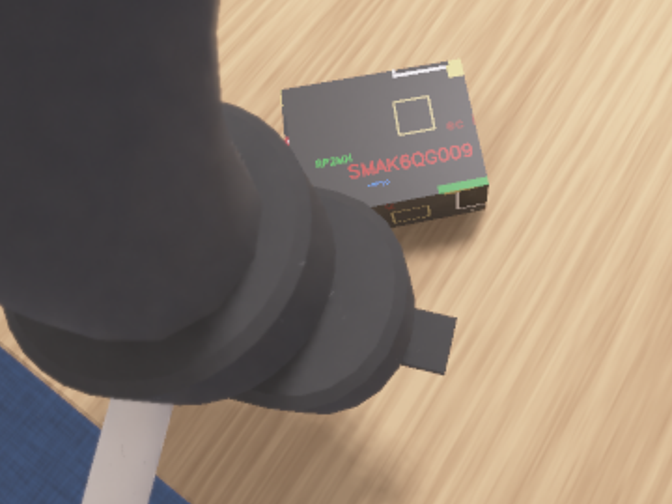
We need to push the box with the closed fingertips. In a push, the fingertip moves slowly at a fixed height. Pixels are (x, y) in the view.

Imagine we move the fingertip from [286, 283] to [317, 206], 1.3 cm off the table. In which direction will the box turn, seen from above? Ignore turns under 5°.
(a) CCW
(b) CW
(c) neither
b
